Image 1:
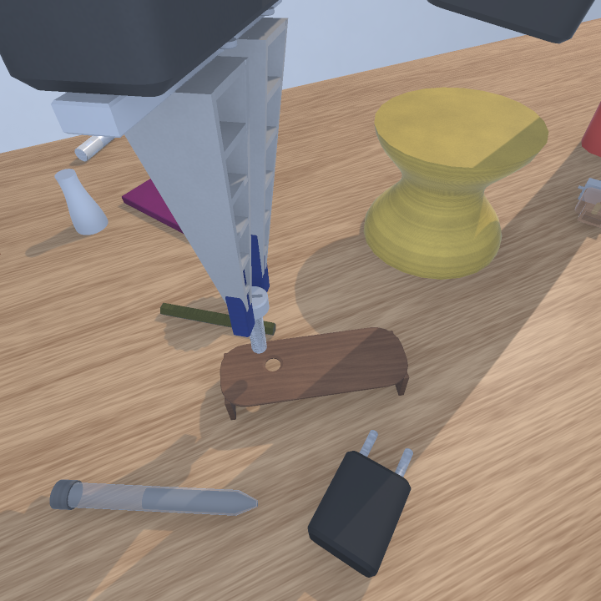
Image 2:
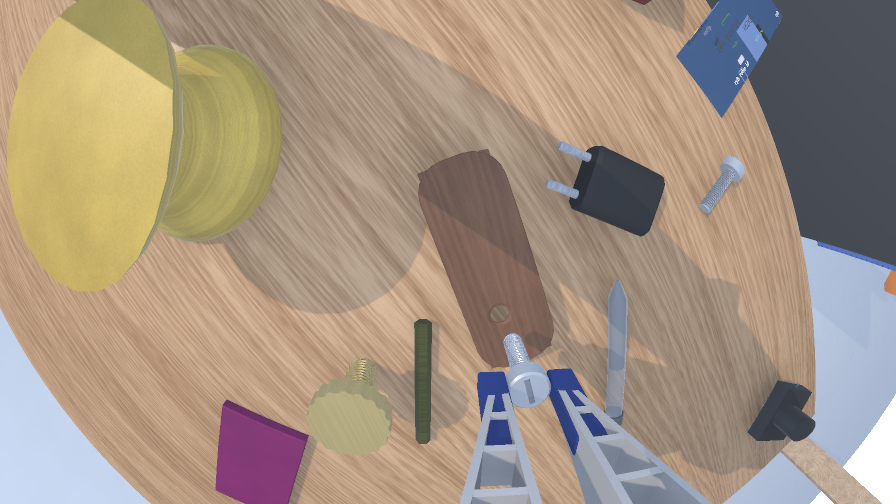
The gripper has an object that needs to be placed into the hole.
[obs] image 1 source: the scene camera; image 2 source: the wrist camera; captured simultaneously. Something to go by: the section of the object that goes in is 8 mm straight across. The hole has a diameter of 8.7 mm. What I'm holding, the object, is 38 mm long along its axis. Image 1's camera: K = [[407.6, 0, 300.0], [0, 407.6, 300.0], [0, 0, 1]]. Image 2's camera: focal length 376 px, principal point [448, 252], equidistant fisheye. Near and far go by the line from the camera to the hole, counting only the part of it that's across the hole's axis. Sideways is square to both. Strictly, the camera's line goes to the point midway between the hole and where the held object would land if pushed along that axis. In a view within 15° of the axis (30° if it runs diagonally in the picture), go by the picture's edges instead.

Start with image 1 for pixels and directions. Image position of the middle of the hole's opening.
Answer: [272, 363]
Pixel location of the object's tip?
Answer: [259, 347]
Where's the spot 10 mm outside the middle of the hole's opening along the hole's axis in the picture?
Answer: [271, 353]
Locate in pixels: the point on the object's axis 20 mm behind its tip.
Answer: [255, 322]
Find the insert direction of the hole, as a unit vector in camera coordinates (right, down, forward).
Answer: [0.04, 0.65, 0.76]
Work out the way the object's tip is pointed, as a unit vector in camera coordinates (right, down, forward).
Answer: [0.03, 0.70, 0.72]
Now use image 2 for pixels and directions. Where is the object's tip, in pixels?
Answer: [512, 341]
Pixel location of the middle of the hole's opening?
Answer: [499, 314]
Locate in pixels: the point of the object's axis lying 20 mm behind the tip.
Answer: [520, 364]
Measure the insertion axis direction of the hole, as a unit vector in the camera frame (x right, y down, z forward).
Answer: [-0.06, -0.23, 0.97]
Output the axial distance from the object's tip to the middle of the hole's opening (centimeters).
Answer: 1.8
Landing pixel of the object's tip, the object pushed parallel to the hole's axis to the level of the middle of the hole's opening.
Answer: [504, 324]
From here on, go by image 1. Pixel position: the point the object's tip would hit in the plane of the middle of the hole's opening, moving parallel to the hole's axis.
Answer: [263, 365]
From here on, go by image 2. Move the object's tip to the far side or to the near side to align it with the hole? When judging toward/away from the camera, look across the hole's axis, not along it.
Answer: near side
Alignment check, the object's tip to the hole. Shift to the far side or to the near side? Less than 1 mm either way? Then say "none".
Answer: near side
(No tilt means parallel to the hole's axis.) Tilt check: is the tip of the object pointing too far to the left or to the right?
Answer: right
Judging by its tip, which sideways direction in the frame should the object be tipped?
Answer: Left
